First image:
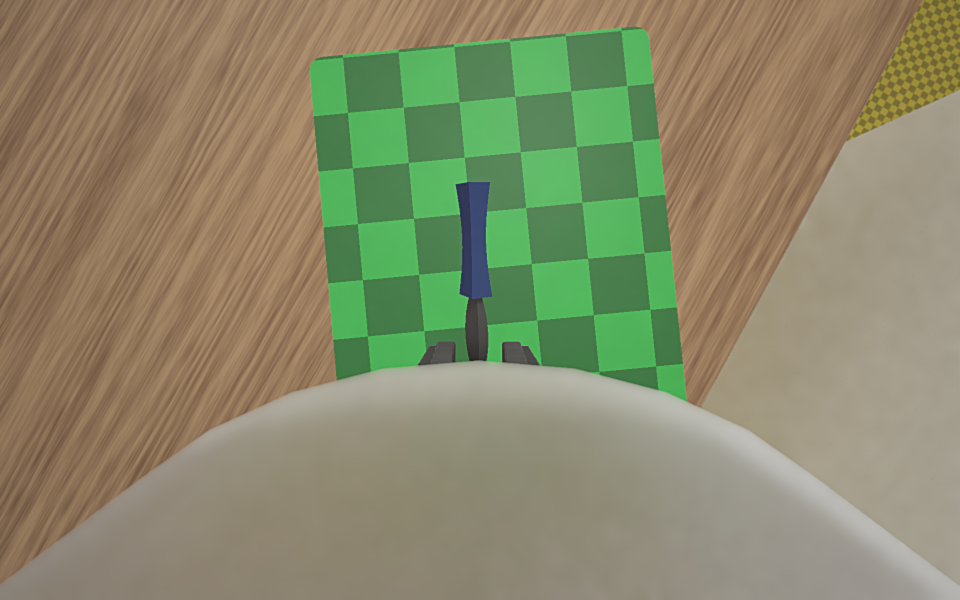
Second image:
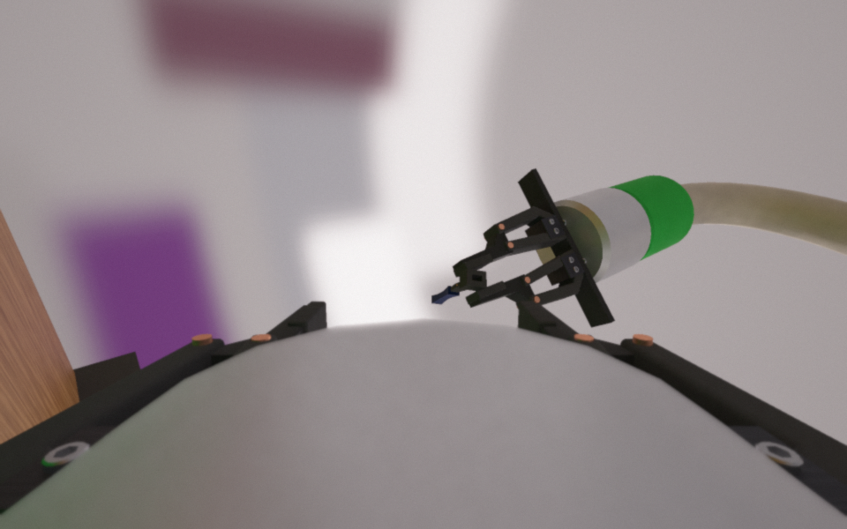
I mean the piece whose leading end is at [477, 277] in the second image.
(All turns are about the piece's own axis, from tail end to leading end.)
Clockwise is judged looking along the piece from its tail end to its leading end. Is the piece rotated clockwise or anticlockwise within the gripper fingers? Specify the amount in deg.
Anticlockwise, 26 degrees

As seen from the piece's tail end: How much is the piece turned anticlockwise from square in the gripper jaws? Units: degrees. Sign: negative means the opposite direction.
26
